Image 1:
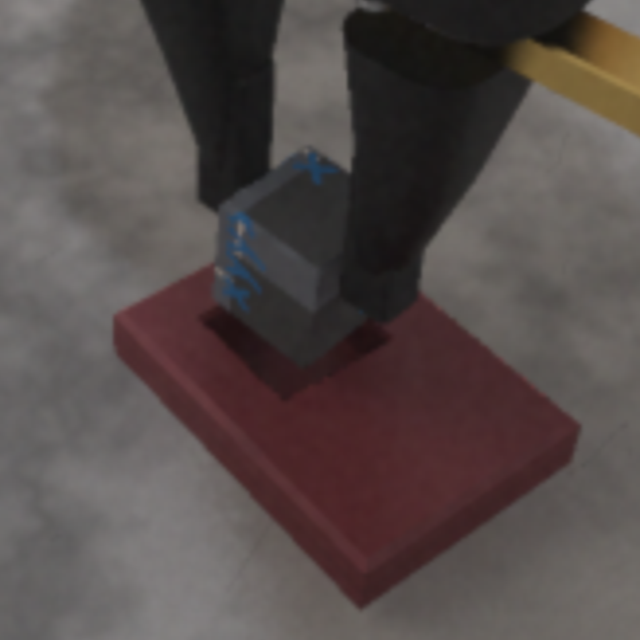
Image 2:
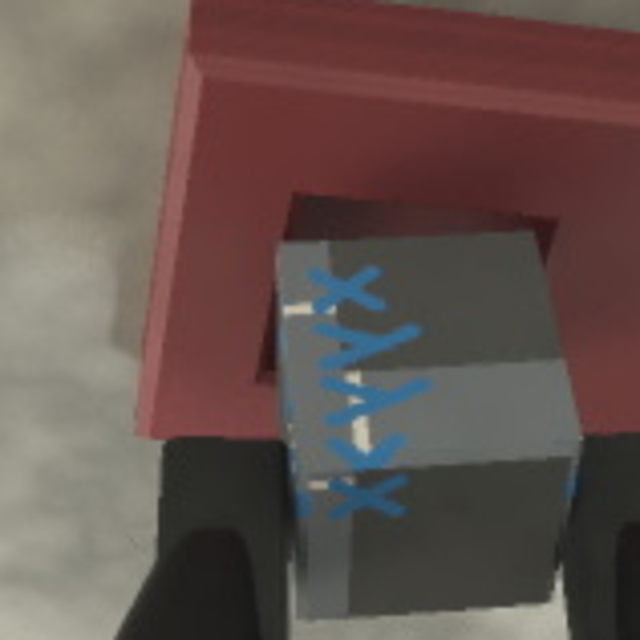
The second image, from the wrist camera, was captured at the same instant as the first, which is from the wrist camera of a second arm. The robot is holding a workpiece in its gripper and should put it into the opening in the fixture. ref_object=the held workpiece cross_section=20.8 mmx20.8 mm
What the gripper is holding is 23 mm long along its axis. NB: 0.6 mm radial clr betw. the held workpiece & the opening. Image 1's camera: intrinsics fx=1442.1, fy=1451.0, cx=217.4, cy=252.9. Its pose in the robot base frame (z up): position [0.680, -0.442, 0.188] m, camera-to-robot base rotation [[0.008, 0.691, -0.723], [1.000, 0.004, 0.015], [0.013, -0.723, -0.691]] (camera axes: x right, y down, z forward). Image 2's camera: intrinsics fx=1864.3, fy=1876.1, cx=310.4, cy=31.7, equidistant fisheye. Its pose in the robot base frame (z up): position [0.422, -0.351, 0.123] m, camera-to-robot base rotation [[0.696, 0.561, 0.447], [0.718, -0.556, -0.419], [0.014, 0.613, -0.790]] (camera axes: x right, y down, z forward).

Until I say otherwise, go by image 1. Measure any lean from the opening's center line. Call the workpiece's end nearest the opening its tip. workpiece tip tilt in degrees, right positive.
-3

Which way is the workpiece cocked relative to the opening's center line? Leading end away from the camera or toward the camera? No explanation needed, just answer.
away

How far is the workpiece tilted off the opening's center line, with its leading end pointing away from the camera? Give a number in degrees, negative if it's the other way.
3

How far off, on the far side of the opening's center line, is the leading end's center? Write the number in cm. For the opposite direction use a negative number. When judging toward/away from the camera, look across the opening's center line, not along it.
0.2

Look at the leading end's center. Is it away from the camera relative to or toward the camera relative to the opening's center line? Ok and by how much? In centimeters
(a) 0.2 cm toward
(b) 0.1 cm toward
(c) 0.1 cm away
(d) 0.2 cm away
d

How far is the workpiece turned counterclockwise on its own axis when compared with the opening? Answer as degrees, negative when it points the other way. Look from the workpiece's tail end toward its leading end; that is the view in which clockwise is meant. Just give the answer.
8

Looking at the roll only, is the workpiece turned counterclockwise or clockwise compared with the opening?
counterclockwise

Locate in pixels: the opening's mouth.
(294,327)

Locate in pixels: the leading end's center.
(299,303)

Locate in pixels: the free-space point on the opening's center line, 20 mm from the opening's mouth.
(301,240)

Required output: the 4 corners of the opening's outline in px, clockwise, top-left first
(203,318), (302,263), (386,337), (285,397)

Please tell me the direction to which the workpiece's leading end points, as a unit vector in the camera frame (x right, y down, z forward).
[-0.05, 0.68, 0.73]

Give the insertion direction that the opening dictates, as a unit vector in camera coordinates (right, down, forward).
[-0.01, 0.72, 0.69]

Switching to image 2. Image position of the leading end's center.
(399,318)

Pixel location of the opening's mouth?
(408,306)

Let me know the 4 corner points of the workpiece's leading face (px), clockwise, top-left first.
(286,243), (521,231), (501,386), (285,398)

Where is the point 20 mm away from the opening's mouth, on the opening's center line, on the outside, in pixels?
(421,488)

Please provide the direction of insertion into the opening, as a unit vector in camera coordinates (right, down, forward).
[-0.01, -0.61, 0.79]

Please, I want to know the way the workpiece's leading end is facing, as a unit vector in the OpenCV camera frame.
[-0.08, -0.62, 0.78]

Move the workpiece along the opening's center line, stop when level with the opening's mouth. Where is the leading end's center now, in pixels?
(397,289)

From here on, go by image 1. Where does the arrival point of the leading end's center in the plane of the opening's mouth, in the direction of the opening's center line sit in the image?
(298,318)
